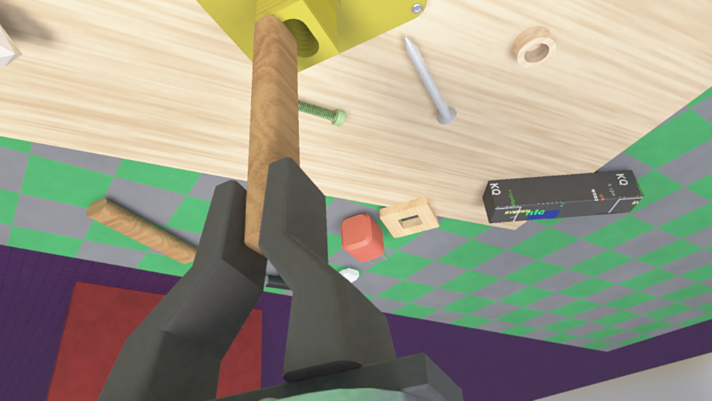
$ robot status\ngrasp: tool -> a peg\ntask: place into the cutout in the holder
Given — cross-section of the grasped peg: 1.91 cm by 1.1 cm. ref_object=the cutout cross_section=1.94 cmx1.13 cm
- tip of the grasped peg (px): (275, 36)
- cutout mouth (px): (299, 38)
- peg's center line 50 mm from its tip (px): (275, 138)
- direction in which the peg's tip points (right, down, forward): [-0.08, -0.84, 0.54]
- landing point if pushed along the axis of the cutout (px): (276, 33)

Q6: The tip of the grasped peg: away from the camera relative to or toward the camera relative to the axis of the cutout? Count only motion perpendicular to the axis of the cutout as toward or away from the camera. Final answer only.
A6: toward

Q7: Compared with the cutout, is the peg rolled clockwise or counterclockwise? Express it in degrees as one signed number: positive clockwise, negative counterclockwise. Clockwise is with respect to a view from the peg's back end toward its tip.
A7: -1

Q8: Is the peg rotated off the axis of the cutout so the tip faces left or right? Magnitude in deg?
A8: 0 degrees
